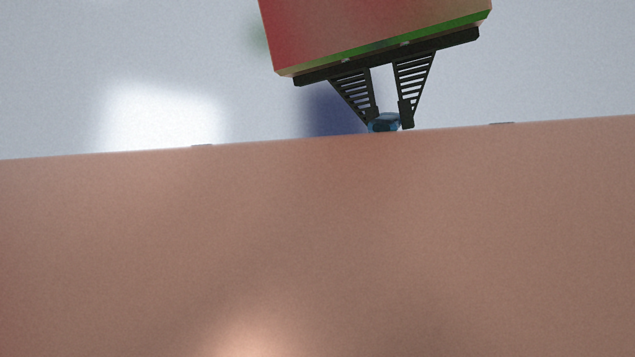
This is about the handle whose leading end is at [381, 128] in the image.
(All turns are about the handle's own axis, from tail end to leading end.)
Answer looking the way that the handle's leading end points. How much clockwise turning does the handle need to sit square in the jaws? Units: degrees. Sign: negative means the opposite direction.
19
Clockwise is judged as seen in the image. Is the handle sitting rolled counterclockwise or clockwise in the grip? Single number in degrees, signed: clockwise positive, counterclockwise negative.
19
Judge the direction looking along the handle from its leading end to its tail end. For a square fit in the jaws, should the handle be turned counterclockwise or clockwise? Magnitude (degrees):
19° counterclockwise
